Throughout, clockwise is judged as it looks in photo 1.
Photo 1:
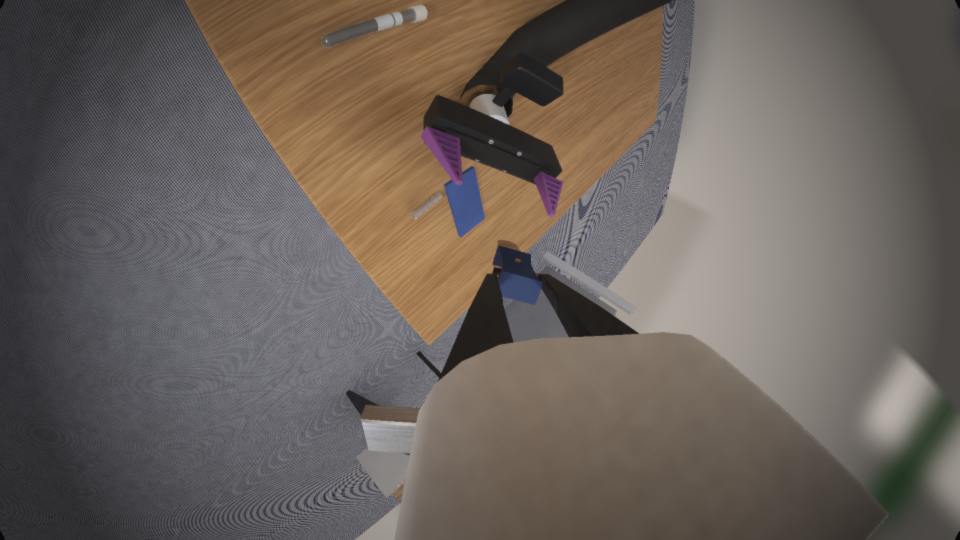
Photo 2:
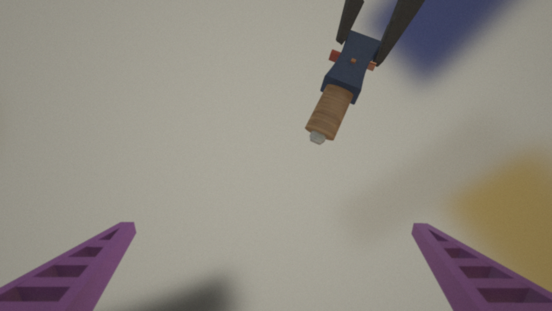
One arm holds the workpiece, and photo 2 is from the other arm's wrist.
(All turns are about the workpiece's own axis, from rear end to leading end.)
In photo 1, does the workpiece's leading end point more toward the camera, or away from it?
away
